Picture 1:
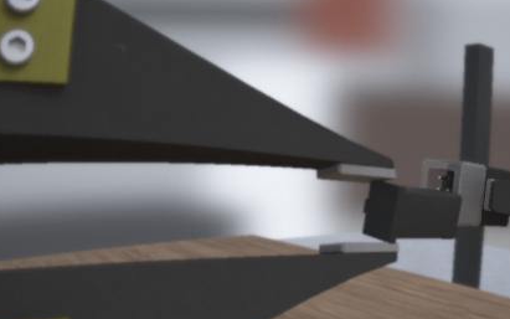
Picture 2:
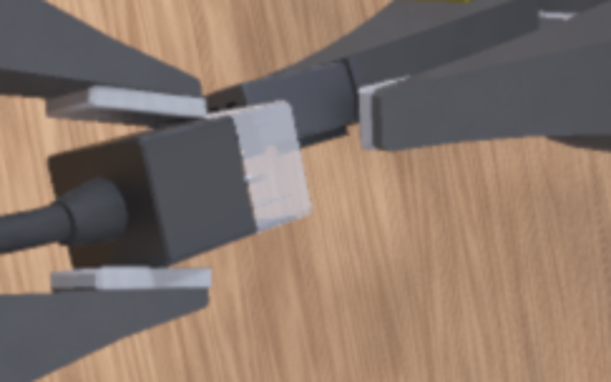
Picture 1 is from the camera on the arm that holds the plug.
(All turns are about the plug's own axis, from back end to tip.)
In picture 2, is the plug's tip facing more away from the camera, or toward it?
toward

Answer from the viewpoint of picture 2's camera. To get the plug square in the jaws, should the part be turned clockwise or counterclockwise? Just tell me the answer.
clockwise
